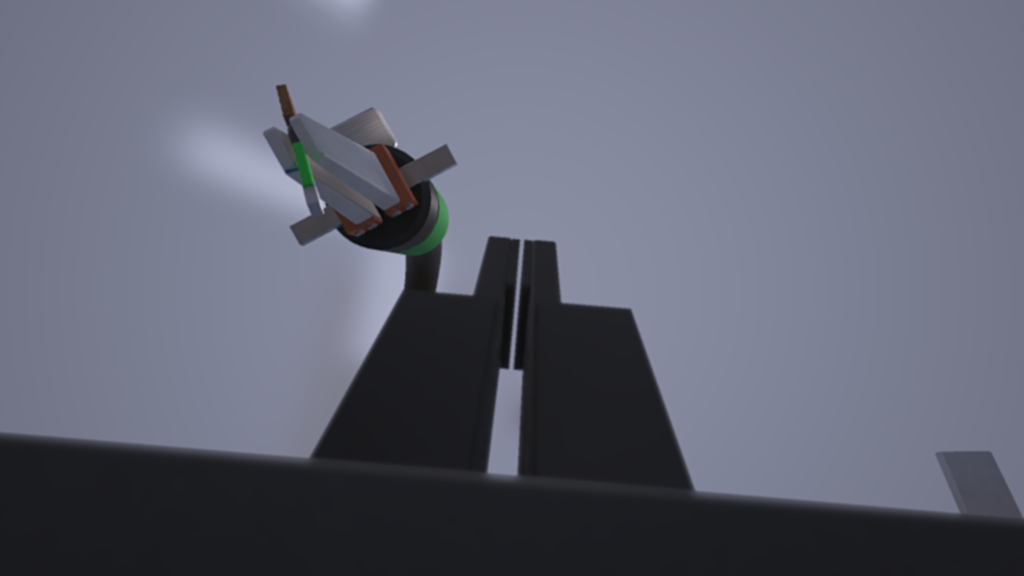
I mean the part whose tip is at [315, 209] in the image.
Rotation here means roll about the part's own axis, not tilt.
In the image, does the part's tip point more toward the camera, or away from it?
Toward
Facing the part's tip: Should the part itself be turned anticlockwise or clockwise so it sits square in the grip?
Anticlockwise
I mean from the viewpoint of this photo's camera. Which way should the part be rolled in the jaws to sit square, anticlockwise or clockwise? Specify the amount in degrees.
19° anticlockwise
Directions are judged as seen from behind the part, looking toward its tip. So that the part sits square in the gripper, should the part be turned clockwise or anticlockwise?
Clockwise
